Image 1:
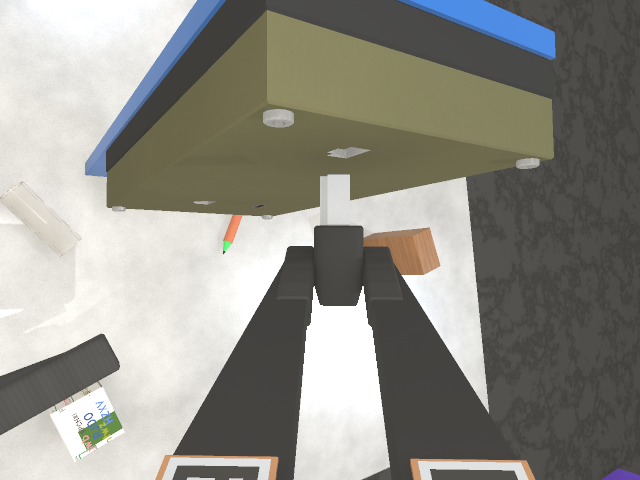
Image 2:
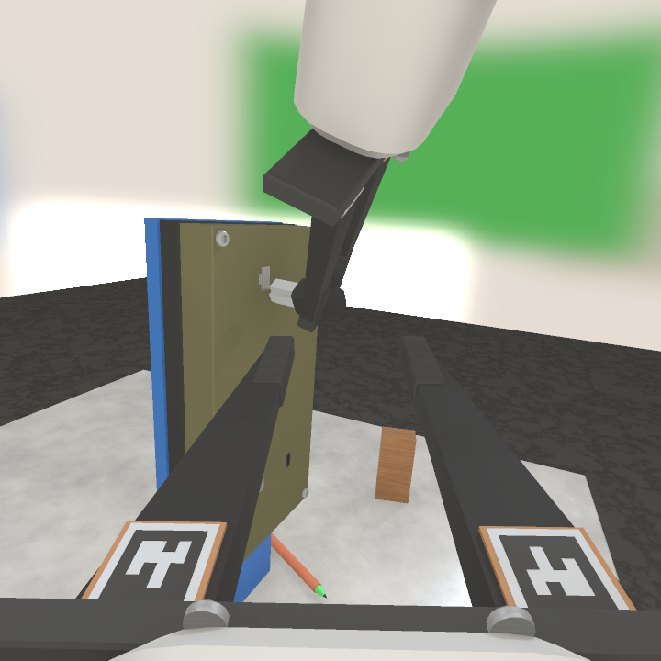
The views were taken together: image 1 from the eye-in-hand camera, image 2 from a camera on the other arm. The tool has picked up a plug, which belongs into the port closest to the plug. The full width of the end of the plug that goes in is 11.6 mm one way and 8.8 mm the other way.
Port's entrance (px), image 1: (348, 153)
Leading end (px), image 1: (338, 176)
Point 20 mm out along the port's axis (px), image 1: (349, 220)
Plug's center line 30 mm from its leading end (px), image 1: (338, 275)
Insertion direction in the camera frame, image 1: [-0.01, -1.00, 0.06]
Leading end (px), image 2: (275, 290)
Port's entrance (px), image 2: (265, 278)
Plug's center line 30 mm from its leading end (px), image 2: (325, 301)
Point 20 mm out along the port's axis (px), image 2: (297, 283)
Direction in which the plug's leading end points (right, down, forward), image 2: [-0.89, -0.22, 0.41]
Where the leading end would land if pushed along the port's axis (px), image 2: (265, 289)
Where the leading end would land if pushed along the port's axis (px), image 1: (338, 157)

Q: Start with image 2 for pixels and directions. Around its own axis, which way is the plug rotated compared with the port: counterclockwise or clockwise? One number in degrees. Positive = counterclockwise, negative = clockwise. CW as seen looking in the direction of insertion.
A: 34

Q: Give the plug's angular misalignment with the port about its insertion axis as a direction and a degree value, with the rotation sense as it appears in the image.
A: anticlockwise 34 deg

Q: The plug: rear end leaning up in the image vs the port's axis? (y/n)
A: No

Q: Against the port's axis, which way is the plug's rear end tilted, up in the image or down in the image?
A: Down

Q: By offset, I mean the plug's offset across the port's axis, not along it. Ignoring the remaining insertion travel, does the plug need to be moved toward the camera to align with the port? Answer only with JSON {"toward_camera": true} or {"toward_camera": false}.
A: {"toward_camera": true}
